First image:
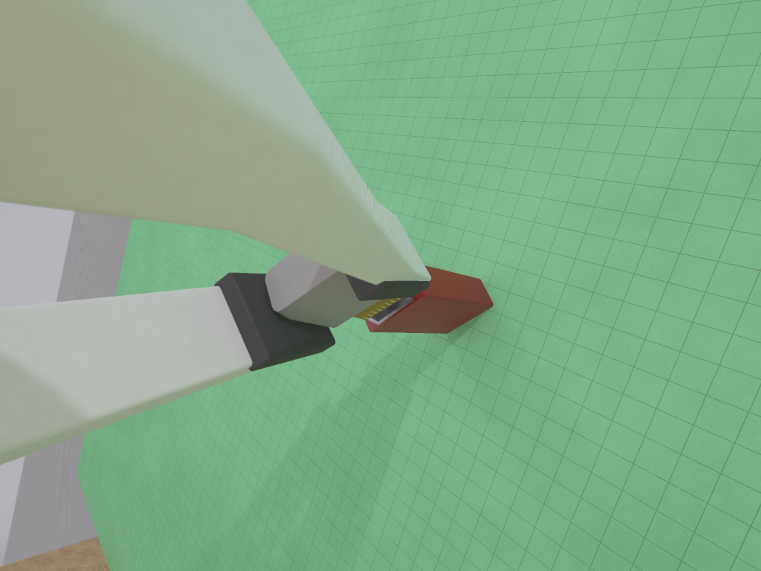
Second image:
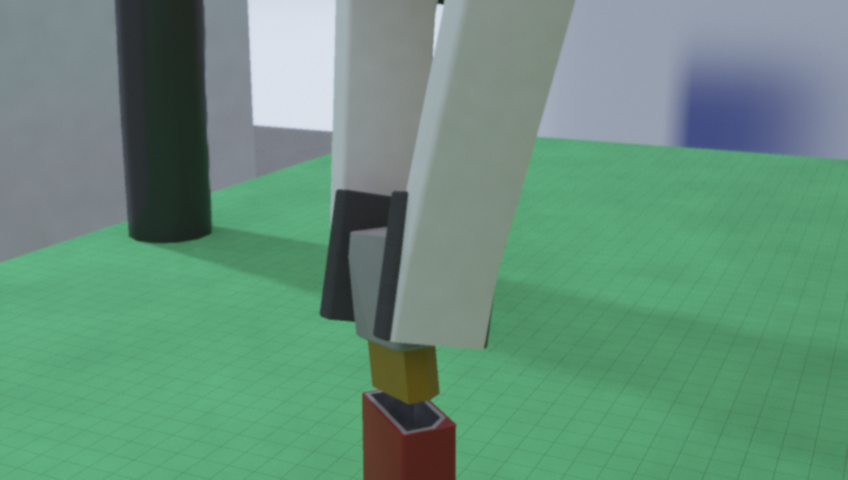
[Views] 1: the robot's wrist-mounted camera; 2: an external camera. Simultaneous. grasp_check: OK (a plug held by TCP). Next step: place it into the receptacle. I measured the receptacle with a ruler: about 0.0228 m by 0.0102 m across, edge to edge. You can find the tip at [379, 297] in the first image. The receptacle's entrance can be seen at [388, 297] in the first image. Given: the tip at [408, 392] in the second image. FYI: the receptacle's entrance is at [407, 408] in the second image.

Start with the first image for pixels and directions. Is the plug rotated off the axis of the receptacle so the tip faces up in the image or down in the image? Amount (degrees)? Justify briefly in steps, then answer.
Tip at [379, 297]
30 mm back along its center line: [323, 277]
If it were straight, that would be at [310, 288]
The difference has a component of 13.1 px up in the image
At about 3.59 px/mm, that's 13.1 / 3.59 = 3.6 mm
Its tail end leans asin(3.6 / 30) = 7° that way, so its tip points down in the image
Answer: down, 7°

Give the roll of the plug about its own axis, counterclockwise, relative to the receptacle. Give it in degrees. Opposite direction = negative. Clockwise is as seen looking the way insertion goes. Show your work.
Across its tip, its midline runs from [354, 312] to [406, 280]
Matched to the receptacle, that would run from [354, 312] to [406, 281]
So it's rolled about 1° counterclockwise
Answer: 1

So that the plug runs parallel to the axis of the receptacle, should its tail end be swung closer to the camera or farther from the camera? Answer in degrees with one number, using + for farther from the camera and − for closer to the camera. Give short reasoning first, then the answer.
If it were straight, the plug would be seen about 41° from end-on
It's seen about 33° from end-on
Its tail end leans 41 - 33 = 8° closer to the camera, so its tip points farther from the camera
Answer: 8
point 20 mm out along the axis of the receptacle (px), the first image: [347, 292]
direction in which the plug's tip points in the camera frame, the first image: [0.52, 0.21, 0.83]
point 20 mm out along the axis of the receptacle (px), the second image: [407, 329]
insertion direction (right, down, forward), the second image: [0.00, 0.96, 0.26]
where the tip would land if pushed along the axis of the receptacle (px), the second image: [408, 409]
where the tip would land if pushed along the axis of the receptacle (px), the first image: [388, 298]
